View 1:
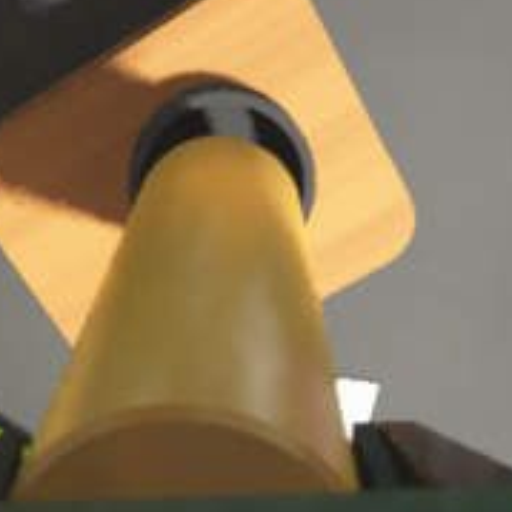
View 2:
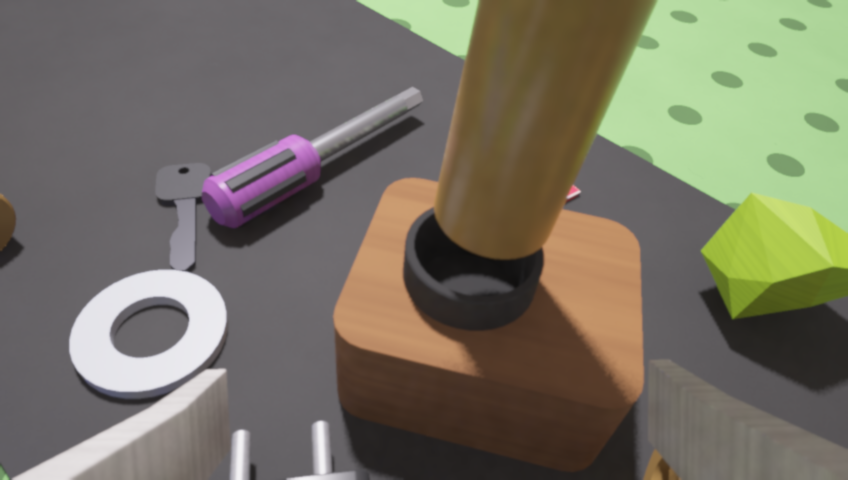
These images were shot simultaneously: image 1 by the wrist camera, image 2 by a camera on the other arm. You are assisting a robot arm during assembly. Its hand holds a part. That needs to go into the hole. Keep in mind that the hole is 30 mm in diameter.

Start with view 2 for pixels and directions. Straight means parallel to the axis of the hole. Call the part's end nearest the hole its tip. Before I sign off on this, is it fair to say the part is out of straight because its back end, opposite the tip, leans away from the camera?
No
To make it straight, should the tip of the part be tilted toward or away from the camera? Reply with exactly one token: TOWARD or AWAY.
TOWARD
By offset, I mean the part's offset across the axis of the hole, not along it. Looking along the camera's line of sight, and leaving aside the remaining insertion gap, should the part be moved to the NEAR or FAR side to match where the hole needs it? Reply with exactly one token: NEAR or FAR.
NEAR
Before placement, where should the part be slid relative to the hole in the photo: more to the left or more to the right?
It should be slid more to the left.
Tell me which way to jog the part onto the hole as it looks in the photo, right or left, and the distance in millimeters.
Left, 2.4 millimeters
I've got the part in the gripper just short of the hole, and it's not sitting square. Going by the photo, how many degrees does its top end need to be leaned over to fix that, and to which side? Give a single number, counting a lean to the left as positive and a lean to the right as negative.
4°
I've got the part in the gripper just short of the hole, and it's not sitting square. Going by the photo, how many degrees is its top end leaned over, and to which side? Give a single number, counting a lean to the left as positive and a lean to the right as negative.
-4°
